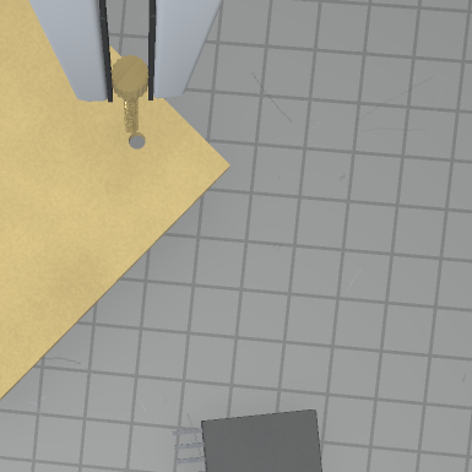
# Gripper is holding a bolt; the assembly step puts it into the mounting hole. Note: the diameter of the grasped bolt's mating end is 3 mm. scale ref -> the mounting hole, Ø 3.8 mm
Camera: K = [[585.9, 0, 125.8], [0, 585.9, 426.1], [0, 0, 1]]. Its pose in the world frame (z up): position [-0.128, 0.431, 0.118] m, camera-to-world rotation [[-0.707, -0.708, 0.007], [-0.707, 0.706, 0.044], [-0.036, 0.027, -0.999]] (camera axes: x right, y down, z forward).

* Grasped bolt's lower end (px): (131, 127)
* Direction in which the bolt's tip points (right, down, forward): [0.03, 0.01, 1.00]
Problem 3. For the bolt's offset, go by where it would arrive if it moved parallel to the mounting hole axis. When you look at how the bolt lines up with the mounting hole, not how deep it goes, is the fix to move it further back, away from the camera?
No
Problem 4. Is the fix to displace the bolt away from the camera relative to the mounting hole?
No
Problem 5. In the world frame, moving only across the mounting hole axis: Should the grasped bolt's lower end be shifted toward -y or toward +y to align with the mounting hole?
+y
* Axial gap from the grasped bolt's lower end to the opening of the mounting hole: 1.1 mm
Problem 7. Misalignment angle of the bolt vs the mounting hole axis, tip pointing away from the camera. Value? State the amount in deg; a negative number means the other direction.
-2
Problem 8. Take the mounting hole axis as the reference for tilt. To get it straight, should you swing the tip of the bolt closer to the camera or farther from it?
farther
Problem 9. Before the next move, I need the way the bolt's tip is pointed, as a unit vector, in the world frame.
[-0.02, 0.03, -1.00]
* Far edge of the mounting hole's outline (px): (136, 132)
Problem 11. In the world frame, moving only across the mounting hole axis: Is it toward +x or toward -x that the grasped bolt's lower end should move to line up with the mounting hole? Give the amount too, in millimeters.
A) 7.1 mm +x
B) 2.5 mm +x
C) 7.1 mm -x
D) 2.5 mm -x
D
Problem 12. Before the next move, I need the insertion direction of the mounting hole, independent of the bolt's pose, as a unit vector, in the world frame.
[0.00, 0.00, -1.00]
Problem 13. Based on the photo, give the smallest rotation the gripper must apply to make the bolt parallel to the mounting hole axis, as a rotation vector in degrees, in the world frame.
[-2, -1, 0]
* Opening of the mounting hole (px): (137, 140)
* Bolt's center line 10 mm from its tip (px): (130, 102)
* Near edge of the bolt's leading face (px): (131, 134)
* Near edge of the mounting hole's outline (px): (137, 149)
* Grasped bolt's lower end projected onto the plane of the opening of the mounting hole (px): (131, 129)
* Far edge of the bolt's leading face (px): (131, 120)
